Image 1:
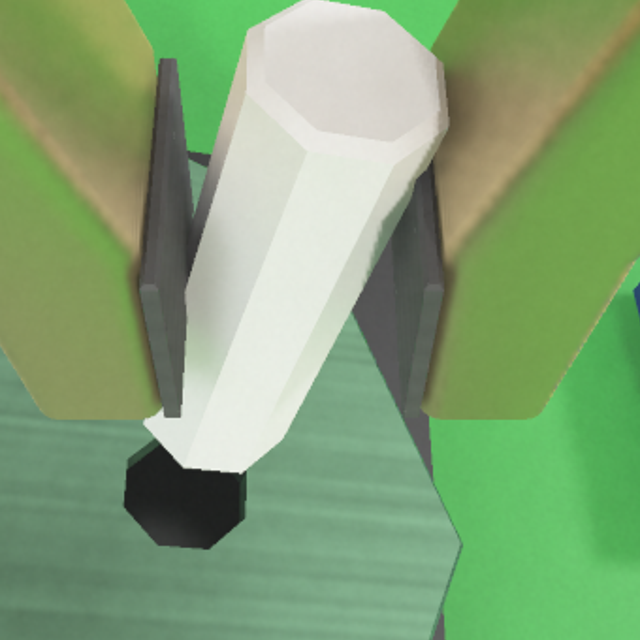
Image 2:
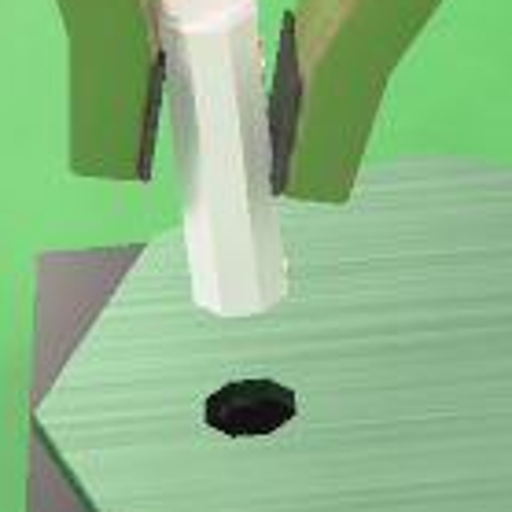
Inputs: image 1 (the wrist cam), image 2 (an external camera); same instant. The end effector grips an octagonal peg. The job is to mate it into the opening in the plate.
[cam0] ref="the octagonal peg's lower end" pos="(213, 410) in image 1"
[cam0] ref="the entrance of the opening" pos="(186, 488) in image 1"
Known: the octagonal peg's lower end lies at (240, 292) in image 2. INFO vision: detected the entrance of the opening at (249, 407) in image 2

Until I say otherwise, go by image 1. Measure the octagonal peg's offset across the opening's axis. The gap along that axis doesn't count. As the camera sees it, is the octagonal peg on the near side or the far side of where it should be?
the near side
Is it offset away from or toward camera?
Toward
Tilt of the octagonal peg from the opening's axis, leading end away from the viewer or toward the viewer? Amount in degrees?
0.0°
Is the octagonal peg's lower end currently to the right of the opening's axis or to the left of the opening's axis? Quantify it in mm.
0.4 mm left
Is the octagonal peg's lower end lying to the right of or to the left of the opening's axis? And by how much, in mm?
0.4 mm left
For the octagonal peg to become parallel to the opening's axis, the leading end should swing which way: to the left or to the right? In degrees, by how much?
0.0°
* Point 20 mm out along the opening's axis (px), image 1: (227, 388)
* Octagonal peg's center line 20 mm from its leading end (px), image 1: (267, 276)
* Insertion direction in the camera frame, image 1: [-0.23, 0.56, 0.80]
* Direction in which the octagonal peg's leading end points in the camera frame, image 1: [-0.23, 0.56, 0.80]
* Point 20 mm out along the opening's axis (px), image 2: (233, 275)
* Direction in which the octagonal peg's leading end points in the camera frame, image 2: [0.04, 0.78, 0.63]
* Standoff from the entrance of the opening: 17.0 mm
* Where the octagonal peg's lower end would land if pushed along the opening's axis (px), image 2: (254, 404)
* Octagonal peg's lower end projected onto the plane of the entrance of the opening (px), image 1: (179, 492)
